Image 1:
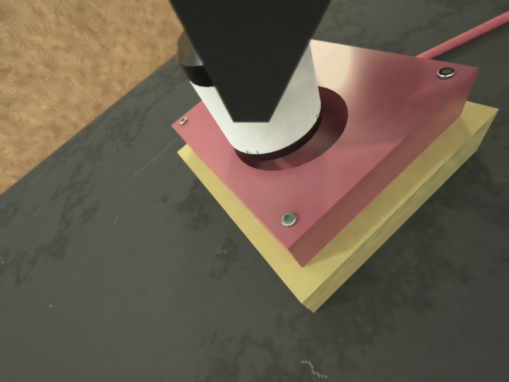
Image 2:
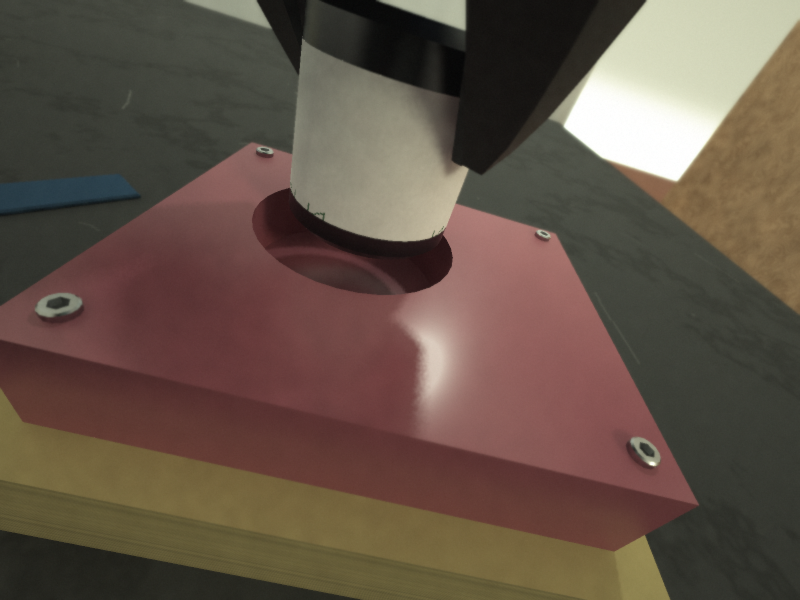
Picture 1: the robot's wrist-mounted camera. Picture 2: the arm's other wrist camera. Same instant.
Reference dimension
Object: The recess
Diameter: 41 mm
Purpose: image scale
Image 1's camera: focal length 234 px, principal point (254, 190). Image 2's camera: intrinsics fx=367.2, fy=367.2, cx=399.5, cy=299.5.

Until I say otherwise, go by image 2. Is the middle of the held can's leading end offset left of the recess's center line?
no
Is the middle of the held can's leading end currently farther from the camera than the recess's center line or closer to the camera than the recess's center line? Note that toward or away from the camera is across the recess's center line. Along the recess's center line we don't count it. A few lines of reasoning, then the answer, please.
Image 2: leading end at (366, 220), recess at (358, 230)
Image 1: leading end at (275, 128), recess at (285, 123)
Let g be the gap along the axis, d the offset away from image 2's camera, and s the offset to the right in image 2
s ≈ 1.2 mm
In image 2 it looks 2.4 mm out along the axis: 0.88 g + 0.48 d = 2.4
In image 1 it looks -3.8 mm across the axis (right is positive): -0.84 d - 0.54 s = -3.8
Solving: g = 0.7 mm, d = 3.8 mm
=> farther
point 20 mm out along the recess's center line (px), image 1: (267, 71)
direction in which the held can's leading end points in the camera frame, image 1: [0.37, 0.53, 0.77]
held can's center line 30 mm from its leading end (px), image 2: (404, 59)
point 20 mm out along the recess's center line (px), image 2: (381, 130)
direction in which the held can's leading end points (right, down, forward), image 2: [-0.26, 0.75, 0.61]
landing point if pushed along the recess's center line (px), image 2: (366, 223)
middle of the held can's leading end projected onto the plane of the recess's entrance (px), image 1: (276, 129)
